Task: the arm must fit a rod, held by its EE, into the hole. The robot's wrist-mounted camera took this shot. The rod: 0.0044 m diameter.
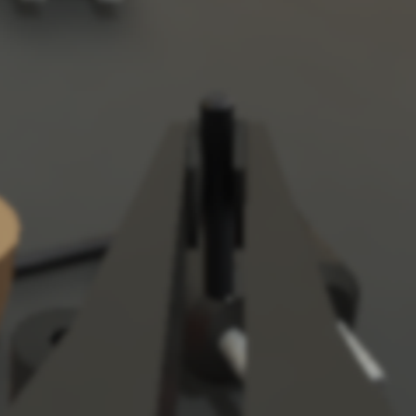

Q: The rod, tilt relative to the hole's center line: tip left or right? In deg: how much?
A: 7 degrees right
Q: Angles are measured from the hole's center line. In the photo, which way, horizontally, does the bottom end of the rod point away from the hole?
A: Right
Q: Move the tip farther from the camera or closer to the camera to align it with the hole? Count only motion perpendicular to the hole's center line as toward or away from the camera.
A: closer
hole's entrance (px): (71, 339)
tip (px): (219, 296)
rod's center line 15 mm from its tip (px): (218, 198)
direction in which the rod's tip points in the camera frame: [0.00, 0.88, 0.47]
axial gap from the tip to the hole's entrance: 0.5 cm
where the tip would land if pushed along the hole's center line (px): (215, 325)
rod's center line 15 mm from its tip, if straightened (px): (231, 199)
